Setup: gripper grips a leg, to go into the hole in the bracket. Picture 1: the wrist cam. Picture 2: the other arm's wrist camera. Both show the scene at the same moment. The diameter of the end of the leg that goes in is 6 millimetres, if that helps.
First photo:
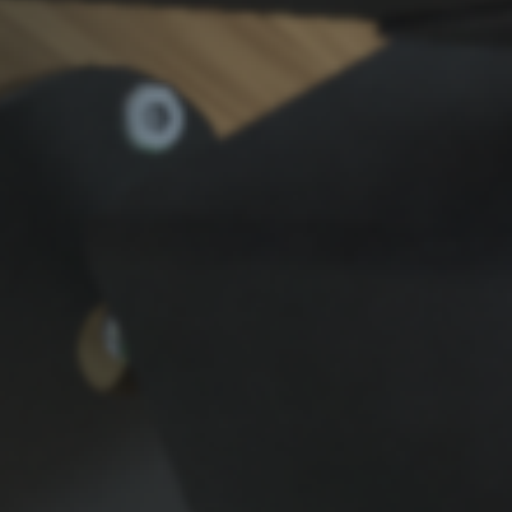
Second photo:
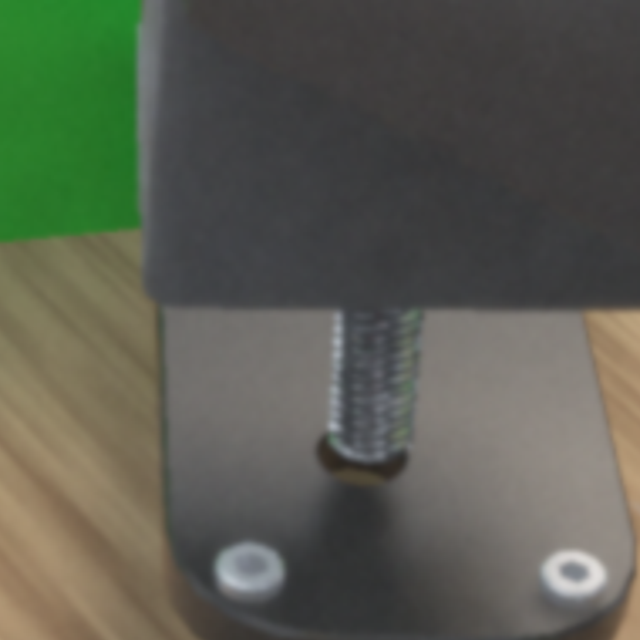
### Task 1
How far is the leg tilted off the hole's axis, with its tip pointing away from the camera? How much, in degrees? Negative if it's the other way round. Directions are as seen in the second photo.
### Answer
-4

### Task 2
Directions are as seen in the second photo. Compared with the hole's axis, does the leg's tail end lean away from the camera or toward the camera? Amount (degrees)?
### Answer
Away, 4°

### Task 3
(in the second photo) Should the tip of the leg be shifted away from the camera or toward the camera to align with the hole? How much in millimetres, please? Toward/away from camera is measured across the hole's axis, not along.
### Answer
Away, 2.0 mm

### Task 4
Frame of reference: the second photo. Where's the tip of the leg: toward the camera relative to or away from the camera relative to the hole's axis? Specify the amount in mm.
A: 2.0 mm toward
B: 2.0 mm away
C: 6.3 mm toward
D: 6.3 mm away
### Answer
A

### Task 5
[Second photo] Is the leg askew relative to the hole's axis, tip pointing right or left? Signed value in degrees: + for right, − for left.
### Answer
+3

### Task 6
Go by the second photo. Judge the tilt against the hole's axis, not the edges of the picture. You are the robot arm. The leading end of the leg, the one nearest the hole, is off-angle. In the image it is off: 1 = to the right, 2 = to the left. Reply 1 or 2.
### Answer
1

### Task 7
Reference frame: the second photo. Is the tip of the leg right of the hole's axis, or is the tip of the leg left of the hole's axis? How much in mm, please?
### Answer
Right, 0.5 mm

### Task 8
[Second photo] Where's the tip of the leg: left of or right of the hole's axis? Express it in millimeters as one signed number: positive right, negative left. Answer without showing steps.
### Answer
+0.5
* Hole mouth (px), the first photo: (123, 347)
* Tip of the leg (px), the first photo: (137, 322)
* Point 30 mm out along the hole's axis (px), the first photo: (422, 346)
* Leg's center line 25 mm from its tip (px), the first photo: (411, 340)
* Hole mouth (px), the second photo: (362, 454)
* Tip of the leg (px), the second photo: (371, 439)
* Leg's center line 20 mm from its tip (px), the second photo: (389, 188)
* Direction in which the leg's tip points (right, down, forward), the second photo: [-0.08, 0.79, 0.61]
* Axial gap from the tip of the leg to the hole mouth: 3.1 mm
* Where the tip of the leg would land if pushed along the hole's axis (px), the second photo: (366, 473)
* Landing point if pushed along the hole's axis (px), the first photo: (109, 322)
